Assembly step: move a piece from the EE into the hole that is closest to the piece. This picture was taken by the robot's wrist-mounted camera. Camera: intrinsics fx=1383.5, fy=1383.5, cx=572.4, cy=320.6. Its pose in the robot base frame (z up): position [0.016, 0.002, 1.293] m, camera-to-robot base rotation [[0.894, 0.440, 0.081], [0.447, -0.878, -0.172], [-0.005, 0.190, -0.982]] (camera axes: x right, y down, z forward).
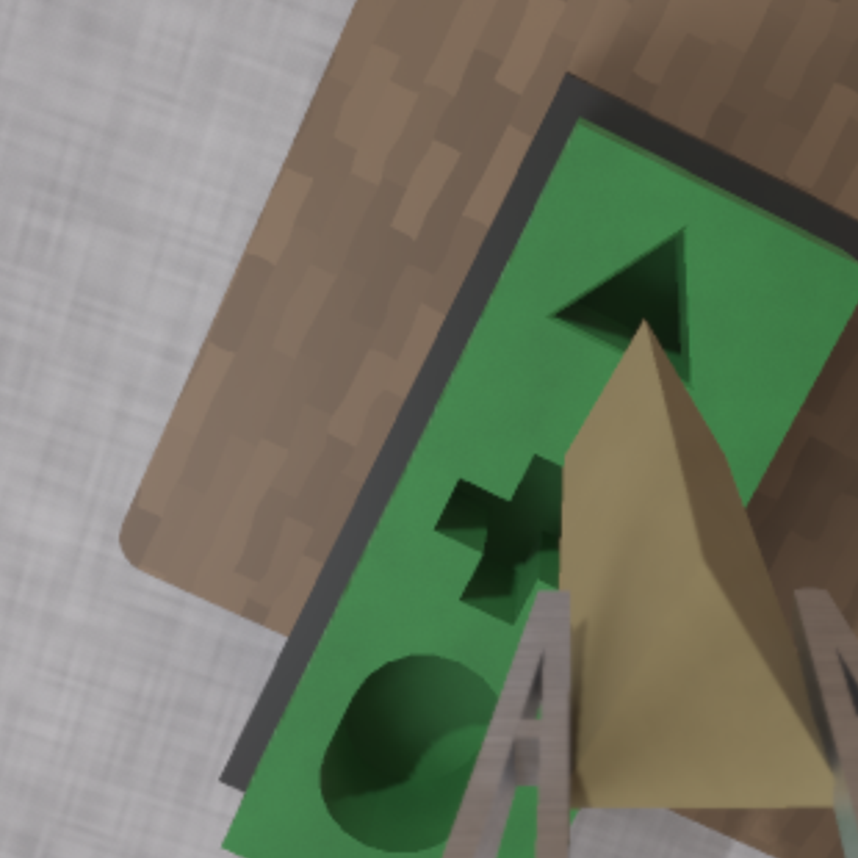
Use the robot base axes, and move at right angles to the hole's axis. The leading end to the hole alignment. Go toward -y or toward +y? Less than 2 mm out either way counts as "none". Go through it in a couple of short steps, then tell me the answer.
Move to the right ≈ 2.9 mm, along [0.89, 0.45, 0.00]
Move toward the bottom of the picture ≈ -5.3 mm, along [0.45, -0.89, 0.00]
y: 2.9 × 0.45 + -5.3 × -0.89 = 6.0 mm
So: +y
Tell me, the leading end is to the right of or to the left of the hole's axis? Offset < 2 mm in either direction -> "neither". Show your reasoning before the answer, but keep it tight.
Leading end at (644, 411), hole at (642, 311)
Gap along the axis ≈ 75.8 mm
Pushed straight in, it lands at (630, 332)
Its miss has a component of 12.0 px to the left
Scale that way ≈ 4.08 px/mm
Offset = 12.0 / 4.08 = 2.9 mm
So: Left
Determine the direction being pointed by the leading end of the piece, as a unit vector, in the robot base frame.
[0.00, 0.00, -1.00]
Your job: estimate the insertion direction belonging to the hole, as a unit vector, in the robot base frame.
[0.00, 0.00, -1.00]
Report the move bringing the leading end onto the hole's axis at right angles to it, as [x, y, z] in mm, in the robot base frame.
[0.3, 6.0, 0.0]
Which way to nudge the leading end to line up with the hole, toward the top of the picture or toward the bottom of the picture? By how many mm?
5.3 mm up
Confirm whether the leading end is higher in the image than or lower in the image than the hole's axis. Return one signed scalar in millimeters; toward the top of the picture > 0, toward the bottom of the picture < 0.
-5.3
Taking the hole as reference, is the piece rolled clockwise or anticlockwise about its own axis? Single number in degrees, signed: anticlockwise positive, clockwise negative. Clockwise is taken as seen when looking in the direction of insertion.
27
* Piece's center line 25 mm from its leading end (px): (651, 447)
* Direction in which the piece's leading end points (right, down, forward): [0.01, -0.19, 0.98]
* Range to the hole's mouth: 33.9 cm
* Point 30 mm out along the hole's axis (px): (648, 336)
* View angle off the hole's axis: 11°
